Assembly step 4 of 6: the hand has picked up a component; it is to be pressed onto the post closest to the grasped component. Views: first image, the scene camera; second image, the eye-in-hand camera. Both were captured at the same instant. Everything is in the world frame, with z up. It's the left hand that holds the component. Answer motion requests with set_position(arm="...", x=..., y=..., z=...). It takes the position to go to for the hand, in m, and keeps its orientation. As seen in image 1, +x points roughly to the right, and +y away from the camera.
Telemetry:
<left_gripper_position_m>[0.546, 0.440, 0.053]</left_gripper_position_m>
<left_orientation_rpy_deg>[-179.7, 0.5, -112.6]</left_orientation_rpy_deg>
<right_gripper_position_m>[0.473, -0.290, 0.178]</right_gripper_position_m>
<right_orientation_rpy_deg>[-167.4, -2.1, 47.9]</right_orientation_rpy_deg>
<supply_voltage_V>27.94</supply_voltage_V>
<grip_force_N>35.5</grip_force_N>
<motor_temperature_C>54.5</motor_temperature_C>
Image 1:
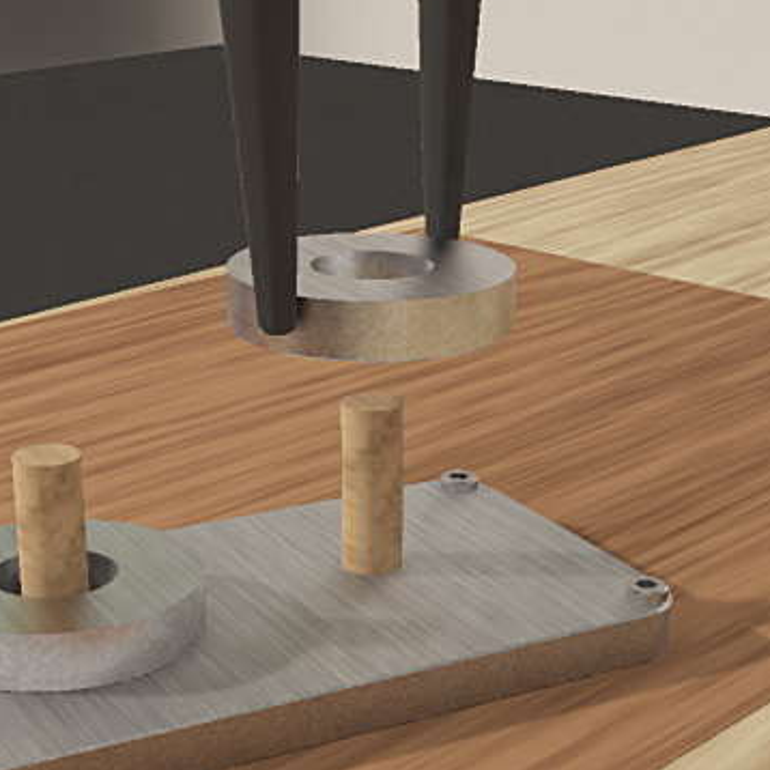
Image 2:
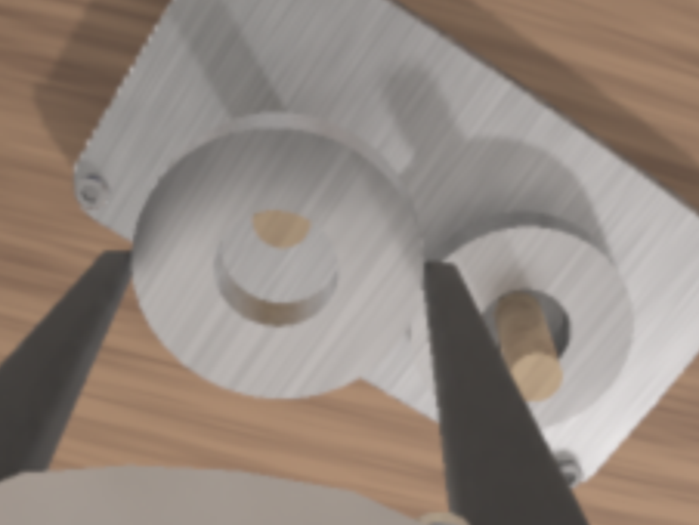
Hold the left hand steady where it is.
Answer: set_position(arm="left", x=0.546, y=0.440, z=0.053)
